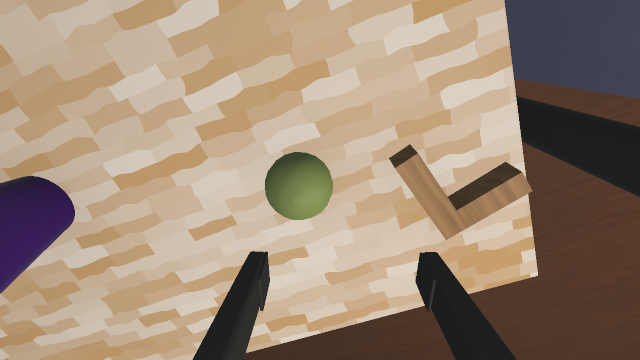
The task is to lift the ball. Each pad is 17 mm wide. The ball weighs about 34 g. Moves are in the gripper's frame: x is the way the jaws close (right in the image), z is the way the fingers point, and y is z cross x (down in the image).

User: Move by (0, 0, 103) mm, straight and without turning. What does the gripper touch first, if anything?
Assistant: The ball

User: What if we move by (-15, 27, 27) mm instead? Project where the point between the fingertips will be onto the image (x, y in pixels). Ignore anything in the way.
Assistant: (314, 272)

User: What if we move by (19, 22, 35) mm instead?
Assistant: (369, 257)

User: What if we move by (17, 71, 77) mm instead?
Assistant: (356, 275)

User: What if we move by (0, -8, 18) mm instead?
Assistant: (341, 231)

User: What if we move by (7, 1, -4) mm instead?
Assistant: (358, 275)

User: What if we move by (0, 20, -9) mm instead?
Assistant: (342, 313)

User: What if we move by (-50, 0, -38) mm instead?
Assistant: (209, 335)

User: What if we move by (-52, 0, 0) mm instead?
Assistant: (234, 266)
